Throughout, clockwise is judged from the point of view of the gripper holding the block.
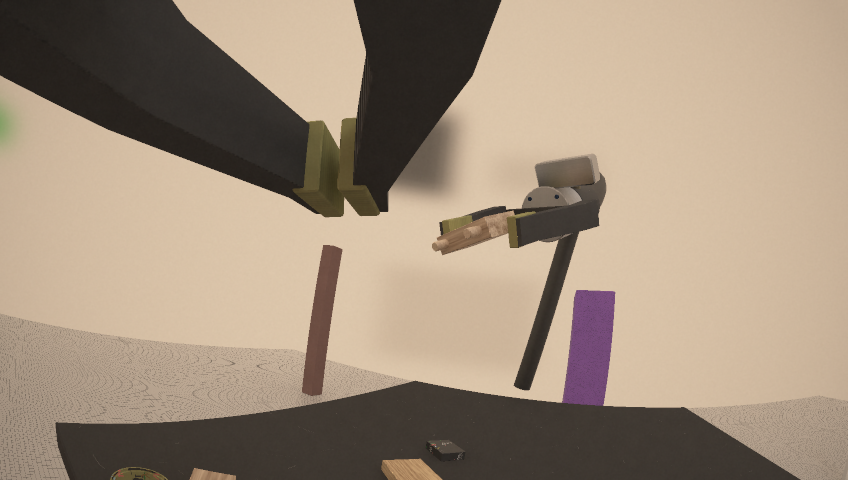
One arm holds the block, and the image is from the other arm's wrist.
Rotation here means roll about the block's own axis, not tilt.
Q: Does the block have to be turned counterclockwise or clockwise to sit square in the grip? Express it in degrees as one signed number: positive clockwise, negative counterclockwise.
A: -16
